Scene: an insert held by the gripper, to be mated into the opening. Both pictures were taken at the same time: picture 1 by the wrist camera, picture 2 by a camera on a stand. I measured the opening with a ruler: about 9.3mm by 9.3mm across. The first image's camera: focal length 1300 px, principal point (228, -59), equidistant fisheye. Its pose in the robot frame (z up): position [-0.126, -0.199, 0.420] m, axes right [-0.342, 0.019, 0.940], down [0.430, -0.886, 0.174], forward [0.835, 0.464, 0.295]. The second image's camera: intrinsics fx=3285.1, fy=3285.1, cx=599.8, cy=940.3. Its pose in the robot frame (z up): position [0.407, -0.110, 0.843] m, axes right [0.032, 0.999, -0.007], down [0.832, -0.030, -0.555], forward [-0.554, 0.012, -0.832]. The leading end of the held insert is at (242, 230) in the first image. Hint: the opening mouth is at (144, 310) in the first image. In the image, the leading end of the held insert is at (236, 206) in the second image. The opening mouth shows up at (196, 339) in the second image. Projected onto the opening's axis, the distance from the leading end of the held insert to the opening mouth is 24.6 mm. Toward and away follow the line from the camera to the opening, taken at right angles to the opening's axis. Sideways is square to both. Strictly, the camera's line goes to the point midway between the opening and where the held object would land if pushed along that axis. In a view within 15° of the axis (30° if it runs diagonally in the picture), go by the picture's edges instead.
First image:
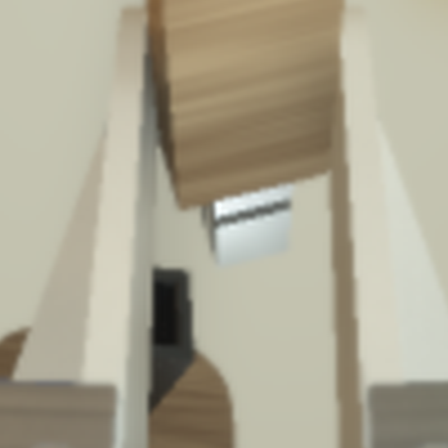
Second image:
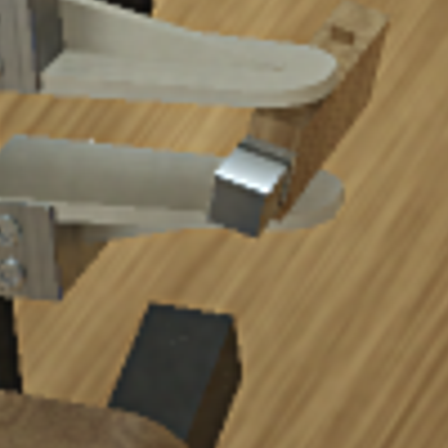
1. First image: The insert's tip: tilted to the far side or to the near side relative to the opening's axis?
Far side
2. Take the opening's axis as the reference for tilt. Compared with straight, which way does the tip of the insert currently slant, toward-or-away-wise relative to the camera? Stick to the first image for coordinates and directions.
Away from the camera
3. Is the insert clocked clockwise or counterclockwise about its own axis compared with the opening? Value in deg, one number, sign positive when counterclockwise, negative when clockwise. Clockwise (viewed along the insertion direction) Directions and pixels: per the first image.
12
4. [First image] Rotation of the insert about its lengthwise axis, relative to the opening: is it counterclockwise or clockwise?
Counterclockwise
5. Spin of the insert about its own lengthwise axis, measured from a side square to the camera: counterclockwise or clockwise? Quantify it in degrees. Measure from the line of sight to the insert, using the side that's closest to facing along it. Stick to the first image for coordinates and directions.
Counterclockwise, 16°
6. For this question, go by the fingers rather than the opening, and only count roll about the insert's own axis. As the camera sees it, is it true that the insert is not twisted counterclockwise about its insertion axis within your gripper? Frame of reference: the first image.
No
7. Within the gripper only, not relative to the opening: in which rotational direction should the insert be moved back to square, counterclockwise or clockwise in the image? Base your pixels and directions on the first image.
Clockwise
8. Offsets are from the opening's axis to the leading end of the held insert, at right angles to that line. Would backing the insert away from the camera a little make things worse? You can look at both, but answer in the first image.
Yes
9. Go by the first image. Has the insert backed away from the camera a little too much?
Yes
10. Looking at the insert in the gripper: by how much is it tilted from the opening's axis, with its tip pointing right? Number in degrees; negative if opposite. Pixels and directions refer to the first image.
17
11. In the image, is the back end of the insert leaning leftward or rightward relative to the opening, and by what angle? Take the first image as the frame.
Leftward, 17°
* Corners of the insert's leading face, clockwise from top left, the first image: (200, 210), (266, 194), (286, 251), (218, 268)
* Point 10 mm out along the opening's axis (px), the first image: (166, 278)
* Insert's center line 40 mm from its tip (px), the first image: (242, 28)
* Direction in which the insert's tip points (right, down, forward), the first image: [0.01, 0.67, 0.75]
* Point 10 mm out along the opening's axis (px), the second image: (214, 294)
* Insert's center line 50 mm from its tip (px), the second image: (324, 91)
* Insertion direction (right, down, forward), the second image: [-0.22, 0.81, -0.54]
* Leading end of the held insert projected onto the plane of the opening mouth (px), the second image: (192, 316)
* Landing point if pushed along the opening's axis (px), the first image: (180, 314)
